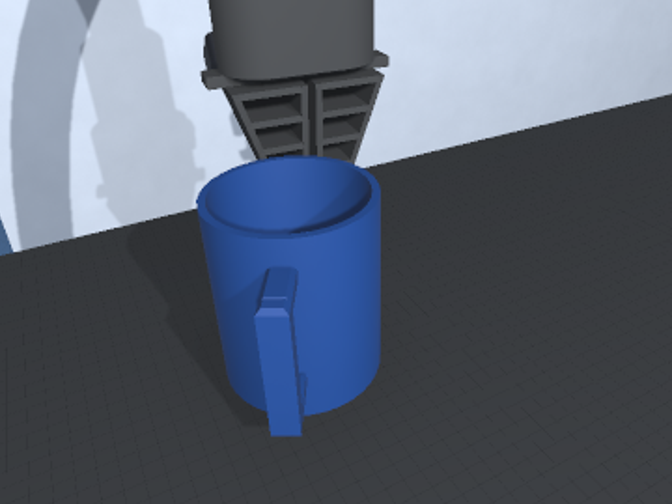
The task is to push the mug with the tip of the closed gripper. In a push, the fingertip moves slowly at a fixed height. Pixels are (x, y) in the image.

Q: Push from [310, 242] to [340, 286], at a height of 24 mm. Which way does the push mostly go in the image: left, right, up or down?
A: down

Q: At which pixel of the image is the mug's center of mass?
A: [297, 299]

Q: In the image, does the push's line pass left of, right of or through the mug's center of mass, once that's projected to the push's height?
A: Right of it

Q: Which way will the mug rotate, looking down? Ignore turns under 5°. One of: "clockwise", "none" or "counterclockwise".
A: clockwise
